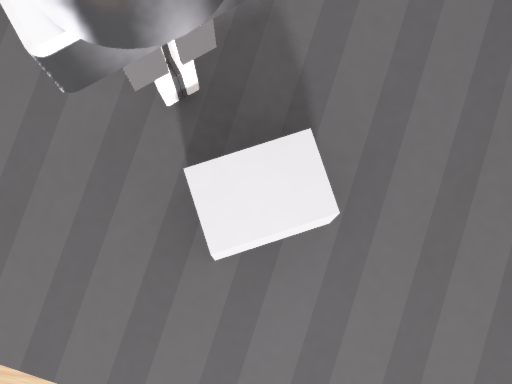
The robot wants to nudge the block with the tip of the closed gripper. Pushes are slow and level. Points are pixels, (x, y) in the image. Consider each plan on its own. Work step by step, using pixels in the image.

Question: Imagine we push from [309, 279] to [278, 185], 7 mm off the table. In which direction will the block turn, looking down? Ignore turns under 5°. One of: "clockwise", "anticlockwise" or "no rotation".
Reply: Center of mass: [260, 197]
Looking along the push, its line passes 11 mm right of the center of mass.
Pushing on the right turns it counterclockwise.
Answer: anticlockwise

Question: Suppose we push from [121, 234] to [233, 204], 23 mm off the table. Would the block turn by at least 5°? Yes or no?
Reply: Center of mass: [260, 197]
The line of the push goes through the center of mass.
That leaves almost no lever to turn it.
Answer: No

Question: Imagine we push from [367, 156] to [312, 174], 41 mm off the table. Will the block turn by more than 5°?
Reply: Center of mass: [260, 197]
The line of the push goes through the center of mass.
That leaves almost no lever to turn it.
Answer: No.
